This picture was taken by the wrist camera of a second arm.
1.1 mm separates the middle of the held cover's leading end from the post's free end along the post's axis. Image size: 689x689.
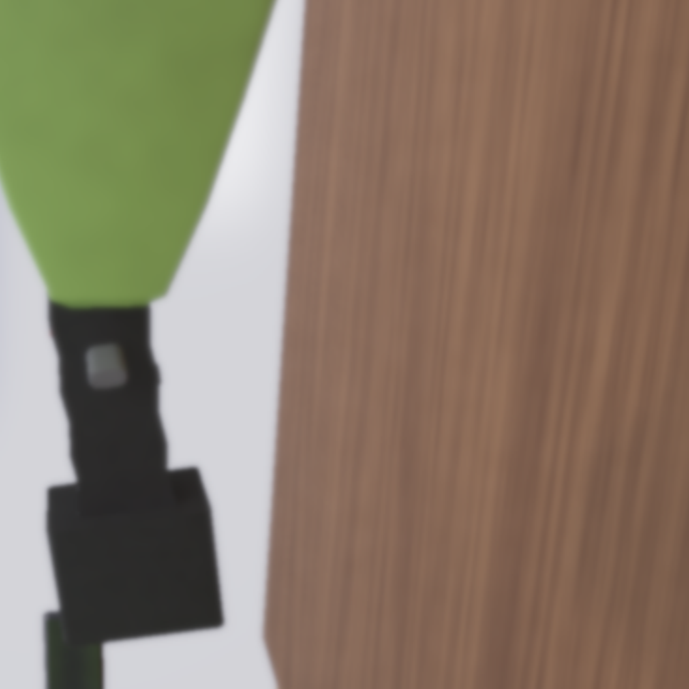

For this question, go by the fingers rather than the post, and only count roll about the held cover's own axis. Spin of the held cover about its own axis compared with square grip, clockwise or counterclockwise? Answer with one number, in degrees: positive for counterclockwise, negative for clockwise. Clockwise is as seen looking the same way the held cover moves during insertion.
0
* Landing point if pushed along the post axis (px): (141, 620)

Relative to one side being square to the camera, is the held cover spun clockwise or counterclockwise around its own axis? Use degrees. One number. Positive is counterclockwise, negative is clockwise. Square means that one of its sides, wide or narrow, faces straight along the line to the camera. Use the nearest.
0

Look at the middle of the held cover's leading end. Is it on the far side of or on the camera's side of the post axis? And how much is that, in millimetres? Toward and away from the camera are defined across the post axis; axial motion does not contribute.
Camera's side, 1.6 mm

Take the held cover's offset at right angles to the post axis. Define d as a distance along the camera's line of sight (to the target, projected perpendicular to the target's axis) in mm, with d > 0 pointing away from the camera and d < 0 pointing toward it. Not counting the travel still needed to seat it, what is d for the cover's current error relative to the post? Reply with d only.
-1.6

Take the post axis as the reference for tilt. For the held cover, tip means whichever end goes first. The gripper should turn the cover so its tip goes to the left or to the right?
So the tip goes to the left.

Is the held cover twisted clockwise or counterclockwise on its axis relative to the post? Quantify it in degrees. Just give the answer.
0 deg
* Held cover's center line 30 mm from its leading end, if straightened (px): (142, 328)
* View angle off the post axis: 59 deg

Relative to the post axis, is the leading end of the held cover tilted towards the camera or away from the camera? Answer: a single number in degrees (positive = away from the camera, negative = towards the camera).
0

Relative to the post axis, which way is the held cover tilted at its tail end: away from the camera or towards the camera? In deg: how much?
0 deg
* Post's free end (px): (72, 611)
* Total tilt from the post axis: 7 deg
